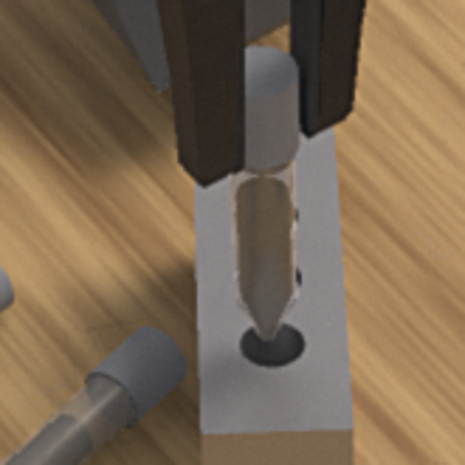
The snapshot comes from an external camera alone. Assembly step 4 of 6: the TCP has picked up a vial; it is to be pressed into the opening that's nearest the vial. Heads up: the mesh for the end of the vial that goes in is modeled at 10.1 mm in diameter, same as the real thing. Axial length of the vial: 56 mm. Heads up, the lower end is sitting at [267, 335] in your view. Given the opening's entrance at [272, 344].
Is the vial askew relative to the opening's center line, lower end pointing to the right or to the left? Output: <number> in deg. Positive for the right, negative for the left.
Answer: 0
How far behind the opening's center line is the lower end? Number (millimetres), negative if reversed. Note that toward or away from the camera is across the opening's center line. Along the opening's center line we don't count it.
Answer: -0.9
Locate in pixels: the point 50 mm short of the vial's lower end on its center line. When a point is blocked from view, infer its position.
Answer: [259, 100]
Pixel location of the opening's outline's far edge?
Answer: [271, 321]
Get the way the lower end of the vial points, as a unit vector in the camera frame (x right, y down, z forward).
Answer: [0.00, 0.62, 0.78]
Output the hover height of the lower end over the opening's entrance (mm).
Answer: 3.0 mm
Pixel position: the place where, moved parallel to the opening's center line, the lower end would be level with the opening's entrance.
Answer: [267, 348]
